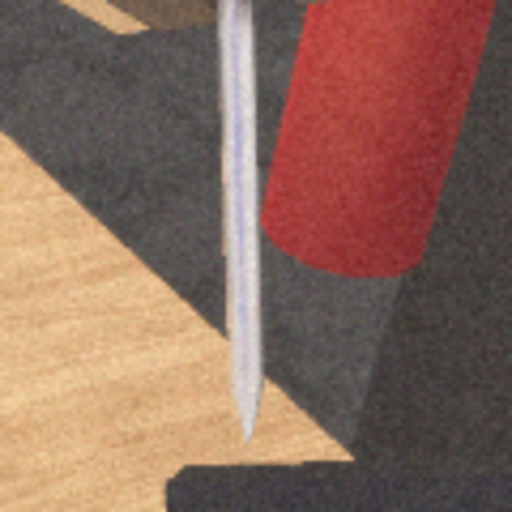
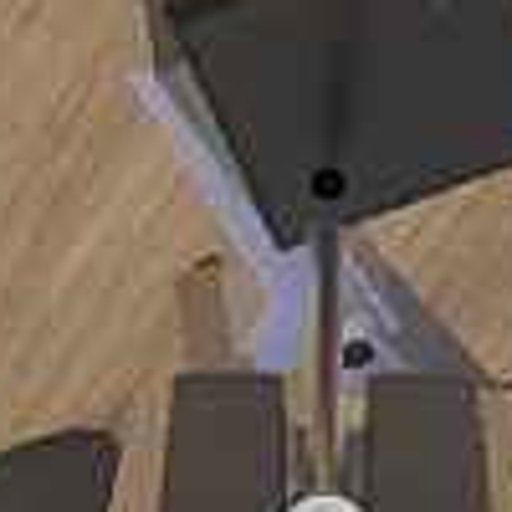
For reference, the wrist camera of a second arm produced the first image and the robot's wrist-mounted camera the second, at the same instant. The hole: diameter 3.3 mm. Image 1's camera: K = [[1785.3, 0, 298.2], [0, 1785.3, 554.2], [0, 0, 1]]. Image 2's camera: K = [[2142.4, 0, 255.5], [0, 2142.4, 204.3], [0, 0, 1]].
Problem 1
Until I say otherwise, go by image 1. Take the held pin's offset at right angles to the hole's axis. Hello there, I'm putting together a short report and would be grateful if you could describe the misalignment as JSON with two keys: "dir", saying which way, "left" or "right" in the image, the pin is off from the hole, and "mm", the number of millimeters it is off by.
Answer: {"dir": "left", "mm": 1}
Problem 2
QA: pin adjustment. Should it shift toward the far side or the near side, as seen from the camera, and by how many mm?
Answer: Far side, 1 mm
